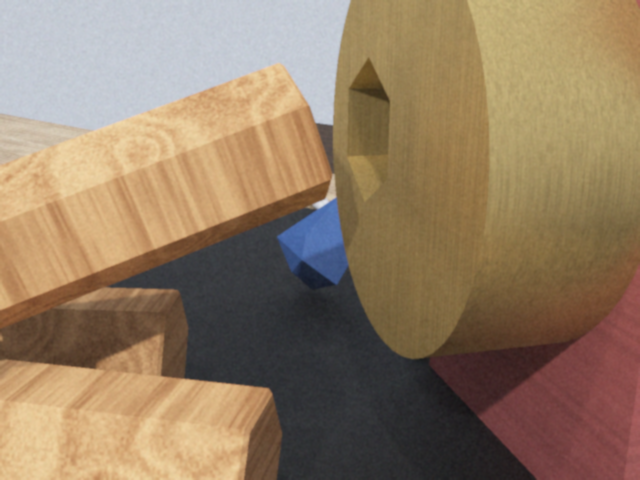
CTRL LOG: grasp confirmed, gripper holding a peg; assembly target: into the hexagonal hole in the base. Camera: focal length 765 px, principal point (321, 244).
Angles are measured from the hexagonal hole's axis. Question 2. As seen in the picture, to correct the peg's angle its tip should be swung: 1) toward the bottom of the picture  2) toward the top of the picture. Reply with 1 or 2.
1
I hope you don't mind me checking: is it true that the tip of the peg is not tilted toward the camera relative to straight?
No
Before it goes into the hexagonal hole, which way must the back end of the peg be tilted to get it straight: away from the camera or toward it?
The back end must be tilted 4° toward the camera.
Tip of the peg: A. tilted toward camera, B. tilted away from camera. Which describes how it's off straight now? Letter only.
A
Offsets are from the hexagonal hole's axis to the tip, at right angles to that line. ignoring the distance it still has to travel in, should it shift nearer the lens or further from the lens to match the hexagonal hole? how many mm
nearer the lens, 1.5 mm
